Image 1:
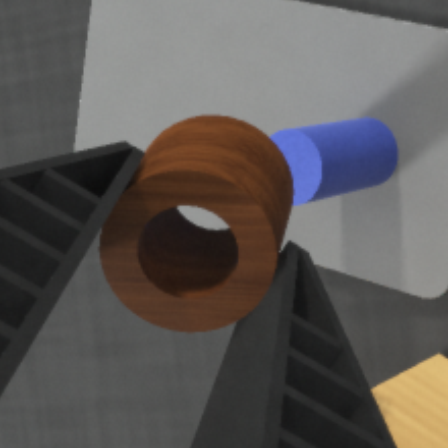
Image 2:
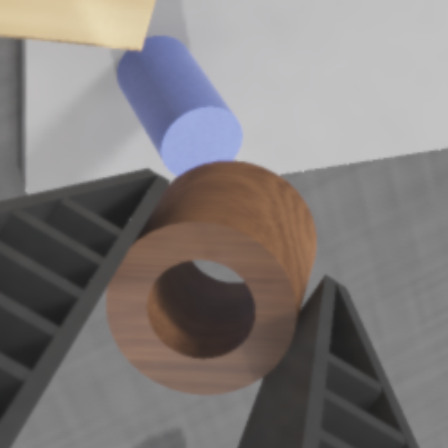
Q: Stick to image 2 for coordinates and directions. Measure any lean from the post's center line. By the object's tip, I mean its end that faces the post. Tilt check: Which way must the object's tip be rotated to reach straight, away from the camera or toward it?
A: The tip must be rotated 24.9° toward the camera.

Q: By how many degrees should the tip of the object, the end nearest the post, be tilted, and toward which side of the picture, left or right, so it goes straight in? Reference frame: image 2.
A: 20.5° to the left

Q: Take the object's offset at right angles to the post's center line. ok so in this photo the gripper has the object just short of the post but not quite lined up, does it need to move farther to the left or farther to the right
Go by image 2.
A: farther to the right

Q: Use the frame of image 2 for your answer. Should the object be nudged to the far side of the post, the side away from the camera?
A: Yes

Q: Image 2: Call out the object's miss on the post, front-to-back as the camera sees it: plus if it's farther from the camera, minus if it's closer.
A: -1.2 mm
